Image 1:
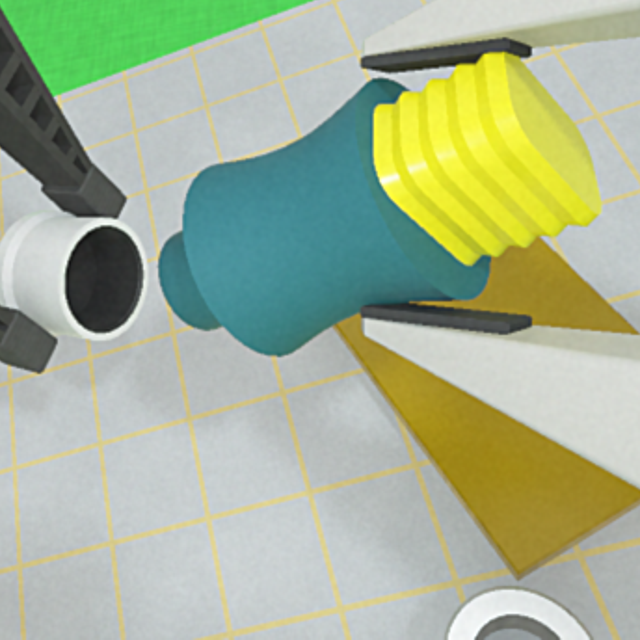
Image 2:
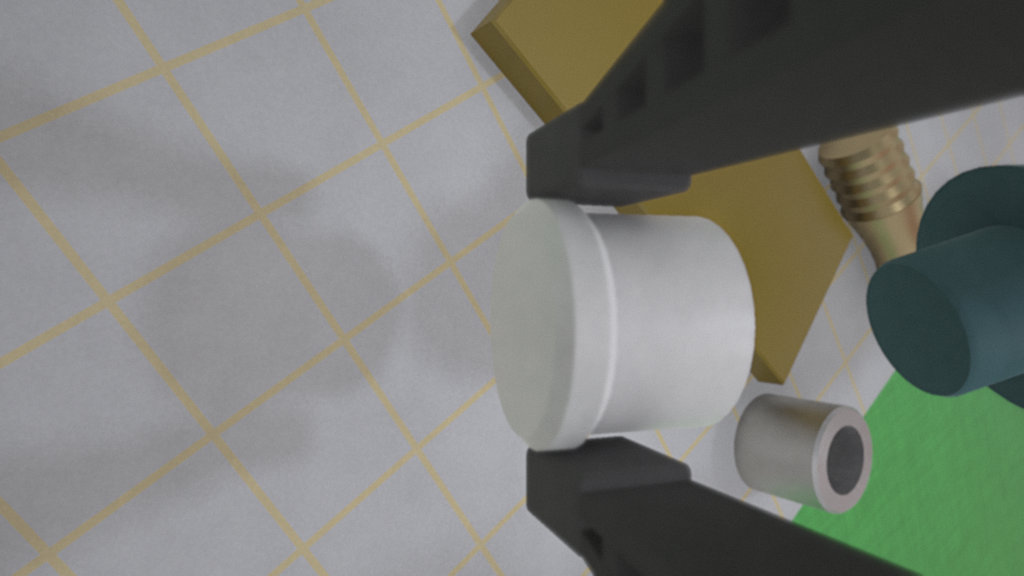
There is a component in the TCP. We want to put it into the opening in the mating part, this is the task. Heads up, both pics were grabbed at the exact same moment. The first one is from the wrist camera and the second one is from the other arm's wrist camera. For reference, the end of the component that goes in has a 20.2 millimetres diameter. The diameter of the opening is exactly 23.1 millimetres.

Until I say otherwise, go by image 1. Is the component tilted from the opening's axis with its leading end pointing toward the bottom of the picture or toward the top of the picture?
Down
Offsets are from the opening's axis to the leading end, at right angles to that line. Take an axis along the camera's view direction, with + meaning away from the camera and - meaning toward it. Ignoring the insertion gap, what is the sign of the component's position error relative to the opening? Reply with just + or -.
-
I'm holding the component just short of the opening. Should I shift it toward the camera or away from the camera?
I should shift it away from the camera.
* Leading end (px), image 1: (193, 281)
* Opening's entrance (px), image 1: (105, 279)
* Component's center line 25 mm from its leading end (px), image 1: (293, 240)
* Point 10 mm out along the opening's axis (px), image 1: (136, 282)
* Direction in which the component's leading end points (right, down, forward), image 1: [-0.67, 0.36, 0.64]
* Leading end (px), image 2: (913, 329)
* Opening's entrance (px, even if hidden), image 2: (688, 321)
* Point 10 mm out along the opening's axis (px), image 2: (752, 320)
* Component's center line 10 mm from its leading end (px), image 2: (977, 307)
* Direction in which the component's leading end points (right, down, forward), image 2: [-0.95, 0.31, -0.07]
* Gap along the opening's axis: 32 mm
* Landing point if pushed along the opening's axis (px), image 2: (714, 334)
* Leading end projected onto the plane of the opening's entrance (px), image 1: (86, 271)
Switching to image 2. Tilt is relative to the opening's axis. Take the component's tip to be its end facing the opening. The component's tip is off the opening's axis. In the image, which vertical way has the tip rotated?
Down
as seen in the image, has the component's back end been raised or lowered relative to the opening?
it's been raised.
